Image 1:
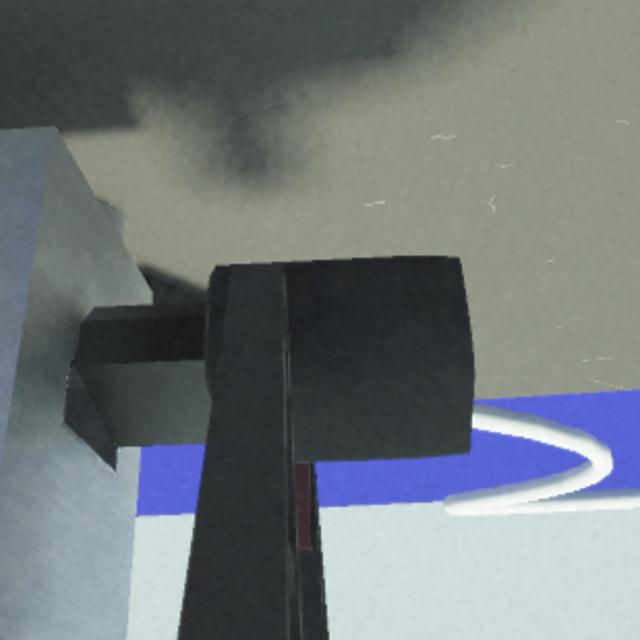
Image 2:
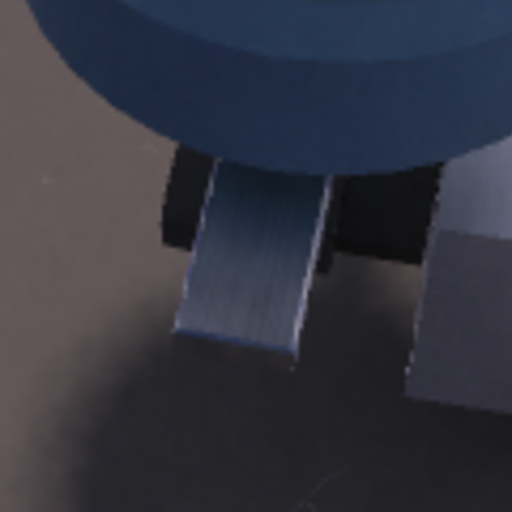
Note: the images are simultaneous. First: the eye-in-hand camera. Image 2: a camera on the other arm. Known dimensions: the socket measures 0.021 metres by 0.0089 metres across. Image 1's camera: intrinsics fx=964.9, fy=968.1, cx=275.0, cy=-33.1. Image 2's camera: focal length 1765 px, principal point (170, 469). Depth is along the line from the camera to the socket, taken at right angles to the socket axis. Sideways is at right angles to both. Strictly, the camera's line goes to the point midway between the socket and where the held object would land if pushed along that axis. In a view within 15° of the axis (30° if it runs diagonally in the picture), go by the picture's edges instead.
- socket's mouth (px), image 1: (95, 407)
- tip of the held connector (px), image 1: (100, 372)
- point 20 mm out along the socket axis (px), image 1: (267, 398)
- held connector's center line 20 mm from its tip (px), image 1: (270, 365)
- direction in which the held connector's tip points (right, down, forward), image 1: [-0.99, 0.07, 0.08]
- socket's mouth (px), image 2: (438, 191)
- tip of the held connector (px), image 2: (432, 208)
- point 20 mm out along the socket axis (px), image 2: (315, 173)
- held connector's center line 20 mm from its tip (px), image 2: (311, 187)
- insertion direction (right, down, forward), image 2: [0.98, 0.16, -0.10]
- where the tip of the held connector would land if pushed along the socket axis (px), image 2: (435, 208)
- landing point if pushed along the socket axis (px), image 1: (97, 372)
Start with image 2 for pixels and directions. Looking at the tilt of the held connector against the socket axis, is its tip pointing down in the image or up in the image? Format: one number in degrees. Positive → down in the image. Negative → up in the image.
1
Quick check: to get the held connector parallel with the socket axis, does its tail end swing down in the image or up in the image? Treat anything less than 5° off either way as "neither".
neither
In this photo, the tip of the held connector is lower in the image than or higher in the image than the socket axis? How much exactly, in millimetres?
2.7 mm lower
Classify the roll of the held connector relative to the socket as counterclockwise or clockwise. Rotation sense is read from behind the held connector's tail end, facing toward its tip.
clockwise
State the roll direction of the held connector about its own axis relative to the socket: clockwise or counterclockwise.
clockwise
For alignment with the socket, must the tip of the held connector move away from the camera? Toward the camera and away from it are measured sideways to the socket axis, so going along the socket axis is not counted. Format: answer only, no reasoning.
no
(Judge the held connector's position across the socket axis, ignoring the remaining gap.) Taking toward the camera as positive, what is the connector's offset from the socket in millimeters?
-2.4 mm
